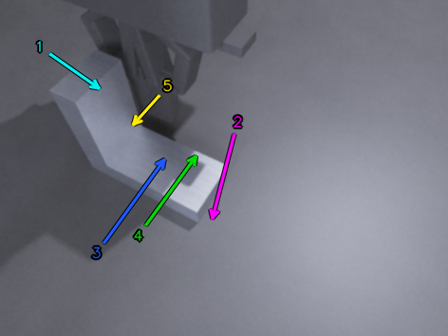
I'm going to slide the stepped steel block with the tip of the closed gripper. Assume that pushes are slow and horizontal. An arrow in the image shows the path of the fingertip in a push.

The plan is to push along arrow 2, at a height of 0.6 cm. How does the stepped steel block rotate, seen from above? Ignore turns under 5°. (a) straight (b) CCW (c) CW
c
